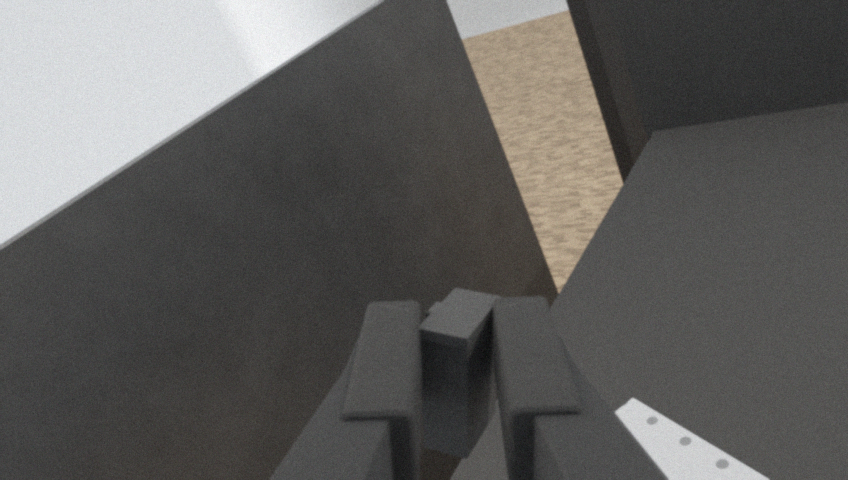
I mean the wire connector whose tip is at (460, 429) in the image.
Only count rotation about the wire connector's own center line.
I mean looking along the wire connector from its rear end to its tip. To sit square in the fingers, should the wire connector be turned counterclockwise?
Yes
